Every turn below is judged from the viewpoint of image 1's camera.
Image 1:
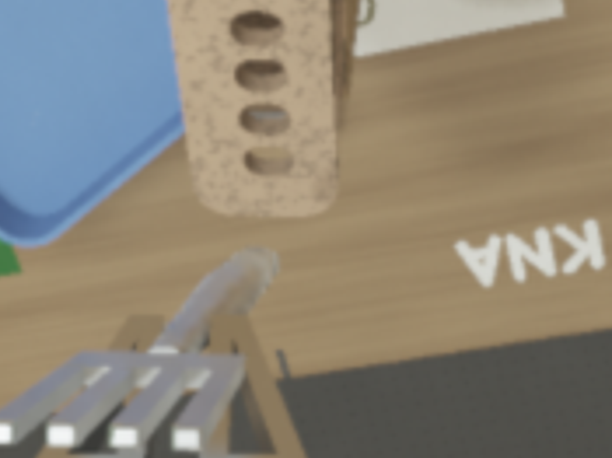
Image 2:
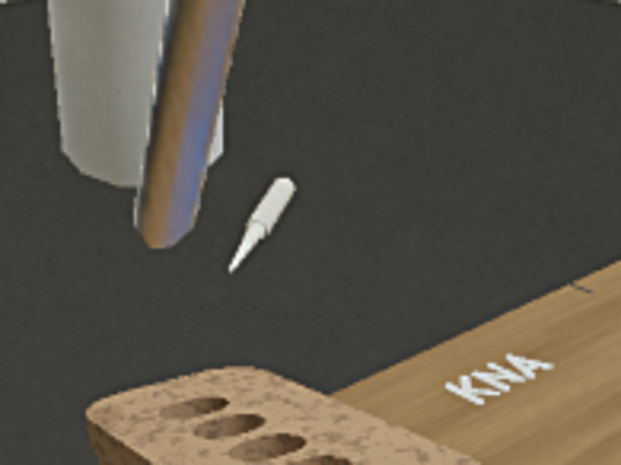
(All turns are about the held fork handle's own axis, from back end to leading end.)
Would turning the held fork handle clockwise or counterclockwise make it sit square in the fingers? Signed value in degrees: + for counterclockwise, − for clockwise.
+1
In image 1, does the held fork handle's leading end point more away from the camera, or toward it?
away
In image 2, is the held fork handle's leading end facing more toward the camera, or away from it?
away
